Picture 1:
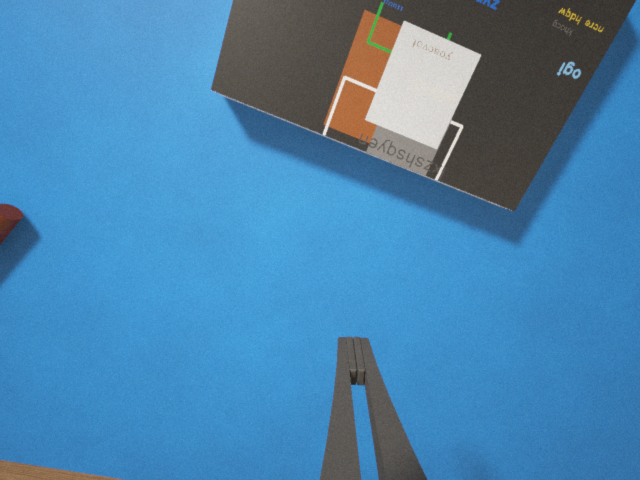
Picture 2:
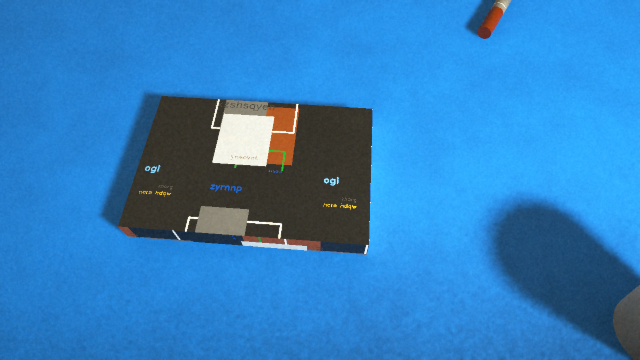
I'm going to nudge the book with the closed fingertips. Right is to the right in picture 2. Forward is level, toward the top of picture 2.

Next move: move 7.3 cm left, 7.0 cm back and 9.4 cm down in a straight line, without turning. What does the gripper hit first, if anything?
Nothing
